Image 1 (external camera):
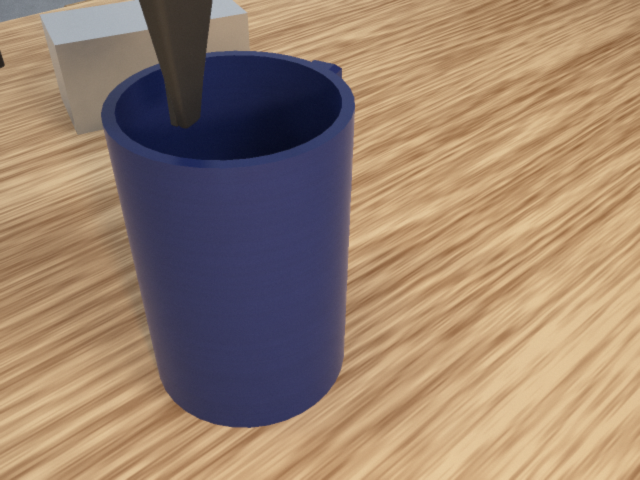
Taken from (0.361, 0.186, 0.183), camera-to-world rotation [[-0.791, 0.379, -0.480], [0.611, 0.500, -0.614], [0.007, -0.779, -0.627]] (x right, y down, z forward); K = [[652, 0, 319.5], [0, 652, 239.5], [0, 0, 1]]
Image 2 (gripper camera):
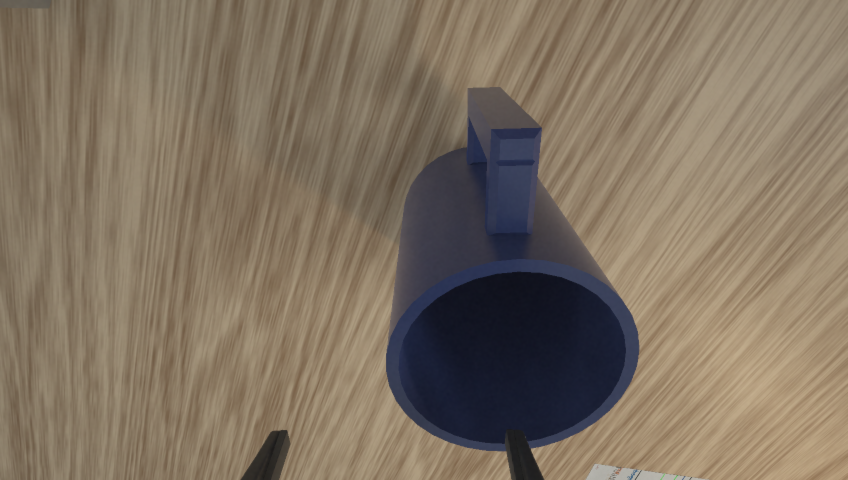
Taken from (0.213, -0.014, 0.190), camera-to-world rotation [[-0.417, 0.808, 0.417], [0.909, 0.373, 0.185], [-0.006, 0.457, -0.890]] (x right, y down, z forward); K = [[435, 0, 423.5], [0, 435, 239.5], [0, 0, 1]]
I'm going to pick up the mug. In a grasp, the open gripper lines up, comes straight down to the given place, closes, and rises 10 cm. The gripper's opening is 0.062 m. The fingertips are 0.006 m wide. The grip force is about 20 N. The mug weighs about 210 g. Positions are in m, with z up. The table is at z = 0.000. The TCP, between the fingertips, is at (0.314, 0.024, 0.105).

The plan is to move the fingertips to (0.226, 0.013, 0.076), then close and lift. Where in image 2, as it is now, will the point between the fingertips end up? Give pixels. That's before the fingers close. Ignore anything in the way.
(501, 115)

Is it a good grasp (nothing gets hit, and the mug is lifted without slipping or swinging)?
Yes.

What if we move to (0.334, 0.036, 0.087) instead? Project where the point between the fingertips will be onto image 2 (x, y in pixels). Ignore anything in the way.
(411, 438)

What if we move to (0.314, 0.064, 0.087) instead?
(509, 424)
